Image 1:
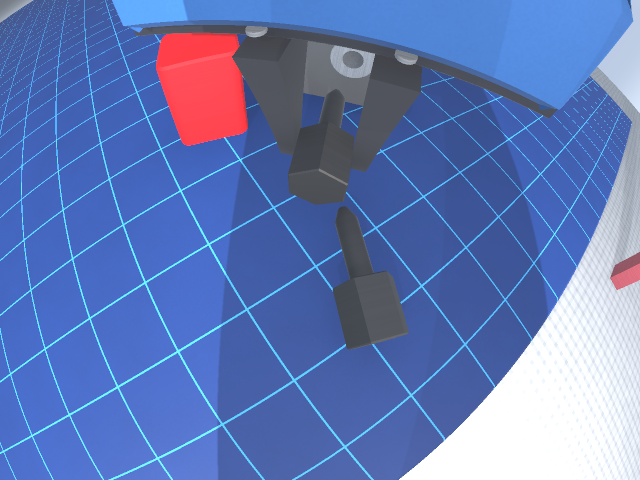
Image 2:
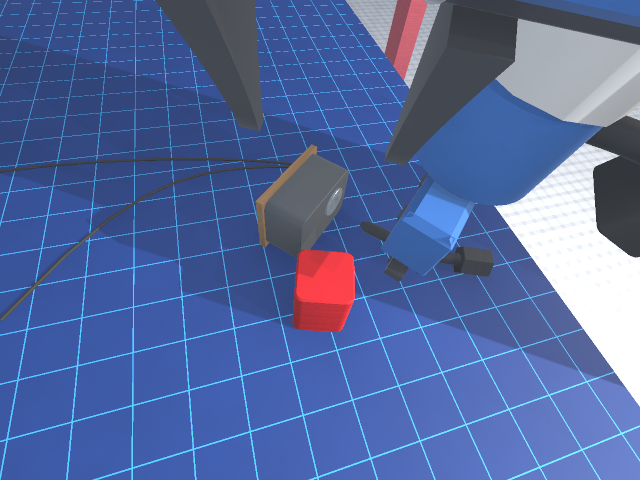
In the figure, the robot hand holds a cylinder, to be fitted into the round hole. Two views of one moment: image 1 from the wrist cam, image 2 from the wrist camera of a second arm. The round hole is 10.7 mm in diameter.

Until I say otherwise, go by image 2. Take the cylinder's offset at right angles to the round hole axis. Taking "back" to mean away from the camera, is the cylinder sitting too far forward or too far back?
too far back

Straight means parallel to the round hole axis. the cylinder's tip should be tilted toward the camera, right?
no

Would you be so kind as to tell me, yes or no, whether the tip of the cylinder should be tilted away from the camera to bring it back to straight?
Yes

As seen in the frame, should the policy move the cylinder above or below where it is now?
Above
